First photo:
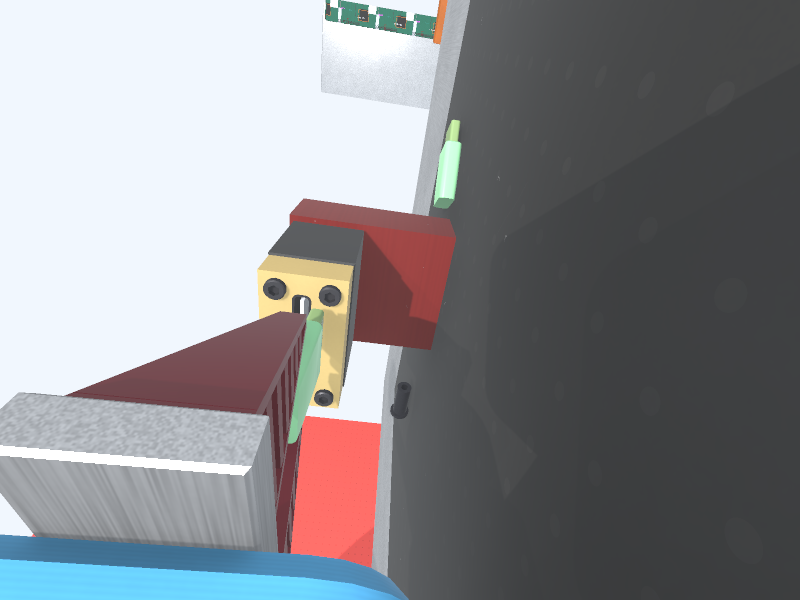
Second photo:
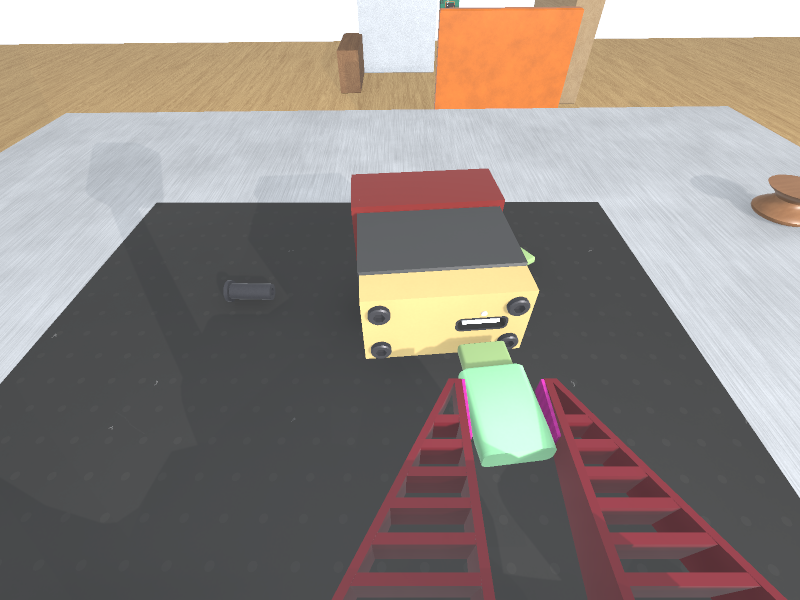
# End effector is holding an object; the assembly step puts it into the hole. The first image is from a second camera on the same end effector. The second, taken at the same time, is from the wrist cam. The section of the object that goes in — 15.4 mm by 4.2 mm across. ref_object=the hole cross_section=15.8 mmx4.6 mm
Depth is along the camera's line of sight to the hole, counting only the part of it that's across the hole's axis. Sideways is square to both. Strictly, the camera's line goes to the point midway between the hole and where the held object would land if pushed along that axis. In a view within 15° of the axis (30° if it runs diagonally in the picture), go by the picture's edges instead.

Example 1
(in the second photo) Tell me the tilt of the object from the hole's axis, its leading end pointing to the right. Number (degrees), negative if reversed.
-2
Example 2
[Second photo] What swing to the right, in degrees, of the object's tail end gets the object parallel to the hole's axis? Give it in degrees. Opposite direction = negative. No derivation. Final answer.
-2
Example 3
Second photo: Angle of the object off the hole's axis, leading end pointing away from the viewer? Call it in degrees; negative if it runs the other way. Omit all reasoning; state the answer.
0
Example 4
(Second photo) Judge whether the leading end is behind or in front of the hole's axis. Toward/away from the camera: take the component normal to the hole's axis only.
behind
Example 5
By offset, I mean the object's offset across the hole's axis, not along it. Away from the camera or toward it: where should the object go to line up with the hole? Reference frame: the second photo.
Toward it
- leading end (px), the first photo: (316, 329)
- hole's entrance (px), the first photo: (301, 318)
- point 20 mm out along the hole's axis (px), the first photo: (284, 355)
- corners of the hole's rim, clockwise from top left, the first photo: (294, 296), (309, 298), (307, 338), (293, 337)
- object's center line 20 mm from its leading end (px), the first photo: (300, 368)
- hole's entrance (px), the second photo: (481, 323)
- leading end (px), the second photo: (480, 346)
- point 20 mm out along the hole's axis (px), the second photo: (498, 376)
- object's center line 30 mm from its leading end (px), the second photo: (510, 432)
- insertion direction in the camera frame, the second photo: [-0.08, -0.71, 0.70]
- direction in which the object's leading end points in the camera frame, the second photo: [-0.12, -0.69, 0.71]
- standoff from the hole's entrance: 4.5 mm
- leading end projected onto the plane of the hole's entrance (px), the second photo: (477, 335)
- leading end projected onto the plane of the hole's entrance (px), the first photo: (319, 321)
